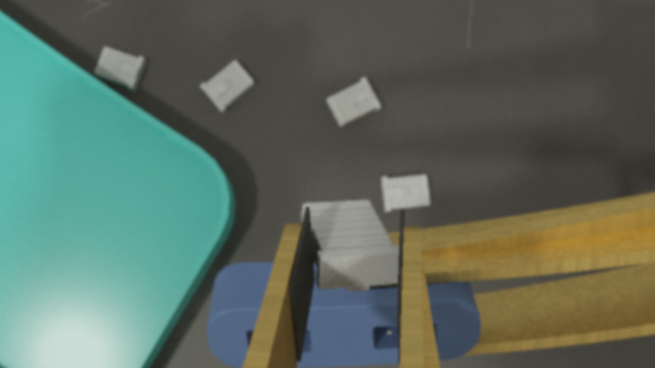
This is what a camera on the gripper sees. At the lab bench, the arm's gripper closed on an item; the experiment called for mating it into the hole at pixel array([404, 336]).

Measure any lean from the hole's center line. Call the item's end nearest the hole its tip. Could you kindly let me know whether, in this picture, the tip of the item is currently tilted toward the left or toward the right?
The tip is tilted toward the left.

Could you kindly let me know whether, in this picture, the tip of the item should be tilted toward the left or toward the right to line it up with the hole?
The tip should be tilted toward the right.

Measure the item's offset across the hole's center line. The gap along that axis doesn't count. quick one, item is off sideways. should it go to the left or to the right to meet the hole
to the right

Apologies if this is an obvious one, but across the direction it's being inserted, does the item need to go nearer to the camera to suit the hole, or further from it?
further

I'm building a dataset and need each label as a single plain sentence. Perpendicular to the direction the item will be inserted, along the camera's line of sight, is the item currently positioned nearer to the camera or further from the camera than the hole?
It is positioned nearer to the camera.

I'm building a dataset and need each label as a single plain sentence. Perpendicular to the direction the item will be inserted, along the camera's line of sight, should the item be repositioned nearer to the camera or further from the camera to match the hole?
It should be repositioned further from the camera.

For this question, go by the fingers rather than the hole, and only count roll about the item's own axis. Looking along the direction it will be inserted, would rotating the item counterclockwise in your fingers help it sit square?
Yes

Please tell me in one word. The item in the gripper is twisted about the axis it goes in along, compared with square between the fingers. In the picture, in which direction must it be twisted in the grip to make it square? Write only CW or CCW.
CCW

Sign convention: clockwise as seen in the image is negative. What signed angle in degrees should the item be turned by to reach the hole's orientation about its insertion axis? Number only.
6.1

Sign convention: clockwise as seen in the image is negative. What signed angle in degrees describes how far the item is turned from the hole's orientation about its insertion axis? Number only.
-6.1
